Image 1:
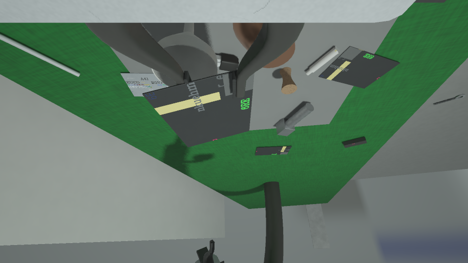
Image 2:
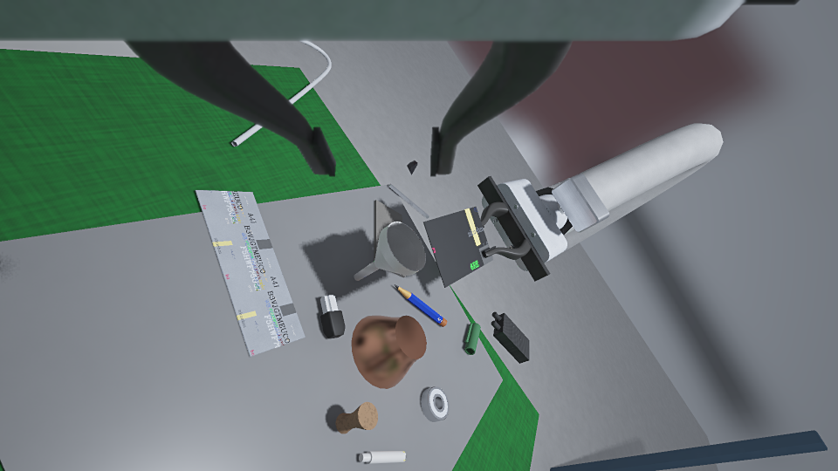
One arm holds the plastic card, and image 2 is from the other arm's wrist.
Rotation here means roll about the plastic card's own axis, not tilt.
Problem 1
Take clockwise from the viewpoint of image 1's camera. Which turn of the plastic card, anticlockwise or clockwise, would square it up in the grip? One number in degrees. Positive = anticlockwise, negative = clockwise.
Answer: -15

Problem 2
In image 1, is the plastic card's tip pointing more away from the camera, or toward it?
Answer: Away

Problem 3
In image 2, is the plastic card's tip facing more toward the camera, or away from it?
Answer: Toward
